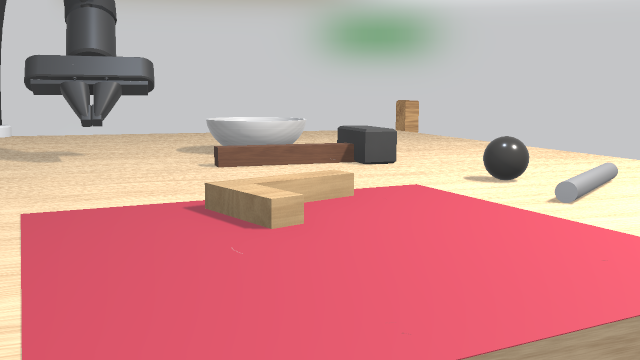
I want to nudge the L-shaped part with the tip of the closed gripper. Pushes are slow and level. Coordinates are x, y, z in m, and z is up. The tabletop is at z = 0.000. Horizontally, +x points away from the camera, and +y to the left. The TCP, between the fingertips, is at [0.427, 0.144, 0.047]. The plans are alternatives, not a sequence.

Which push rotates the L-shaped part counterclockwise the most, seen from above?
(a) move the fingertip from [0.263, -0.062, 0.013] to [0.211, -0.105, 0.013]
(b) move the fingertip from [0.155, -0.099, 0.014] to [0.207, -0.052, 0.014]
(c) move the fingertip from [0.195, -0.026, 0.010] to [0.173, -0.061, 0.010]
(c)
